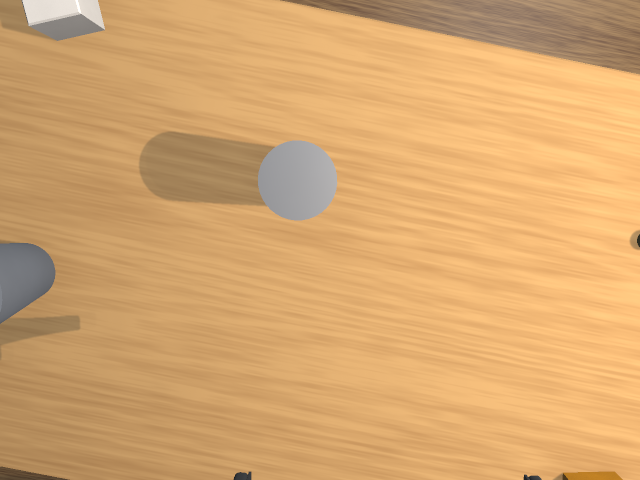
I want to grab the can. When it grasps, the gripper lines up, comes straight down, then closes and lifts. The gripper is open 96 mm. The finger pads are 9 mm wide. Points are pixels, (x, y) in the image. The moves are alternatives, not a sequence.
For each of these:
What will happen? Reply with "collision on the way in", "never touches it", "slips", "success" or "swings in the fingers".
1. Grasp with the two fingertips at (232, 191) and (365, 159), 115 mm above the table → success
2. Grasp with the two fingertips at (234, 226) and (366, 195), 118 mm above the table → slips
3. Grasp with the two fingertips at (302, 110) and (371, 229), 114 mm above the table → slips
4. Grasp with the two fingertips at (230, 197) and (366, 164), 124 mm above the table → success
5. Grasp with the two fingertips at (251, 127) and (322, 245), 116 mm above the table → success
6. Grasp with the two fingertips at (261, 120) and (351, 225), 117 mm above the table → success
